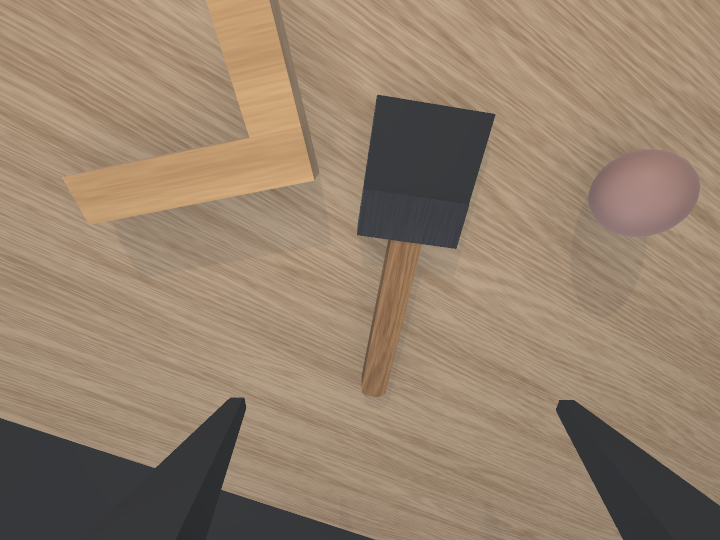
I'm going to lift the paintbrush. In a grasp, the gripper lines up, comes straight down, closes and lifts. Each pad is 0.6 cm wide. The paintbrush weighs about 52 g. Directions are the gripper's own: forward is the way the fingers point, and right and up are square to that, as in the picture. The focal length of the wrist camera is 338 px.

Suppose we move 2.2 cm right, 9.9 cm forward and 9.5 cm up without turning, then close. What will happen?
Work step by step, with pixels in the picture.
Open fingertips: (325, 98) and (550, 100)
Their height above the table: 0.8 cm
Way in: clear.
The fingers overlap it by 0.4 cm from their tips.
They meet a corner or a slope.
That's too steep for friction to hold.
Answer: It slips out as the fingers close.
